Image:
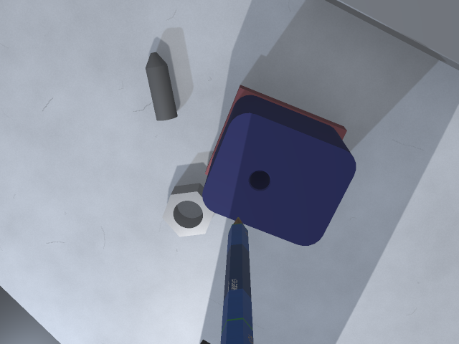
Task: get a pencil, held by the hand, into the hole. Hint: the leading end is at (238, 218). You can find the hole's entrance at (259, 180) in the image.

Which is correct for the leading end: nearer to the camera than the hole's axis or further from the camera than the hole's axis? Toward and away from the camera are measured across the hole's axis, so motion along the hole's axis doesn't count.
Further
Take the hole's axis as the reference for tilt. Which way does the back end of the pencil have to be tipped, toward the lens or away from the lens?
Away from the lens
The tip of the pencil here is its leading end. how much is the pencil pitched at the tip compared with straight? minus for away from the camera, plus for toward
-7°
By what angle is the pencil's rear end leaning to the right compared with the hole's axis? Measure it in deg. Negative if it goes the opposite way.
2
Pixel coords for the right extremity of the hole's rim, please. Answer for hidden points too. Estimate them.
(270, 180)
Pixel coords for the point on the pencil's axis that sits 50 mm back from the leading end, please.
(237, 261)
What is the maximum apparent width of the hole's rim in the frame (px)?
20 px
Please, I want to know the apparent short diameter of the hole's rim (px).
19 px
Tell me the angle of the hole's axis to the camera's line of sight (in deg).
20°
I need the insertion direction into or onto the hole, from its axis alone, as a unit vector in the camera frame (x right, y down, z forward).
[0.07, -0.31, 0.95]
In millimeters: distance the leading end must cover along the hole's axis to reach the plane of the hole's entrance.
45.5 mm
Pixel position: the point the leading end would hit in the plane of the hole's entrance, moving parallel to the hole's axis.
(241, 183)
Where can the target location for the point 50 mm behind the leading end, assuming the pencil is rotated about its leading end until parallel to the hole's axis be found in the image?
(232, 275)
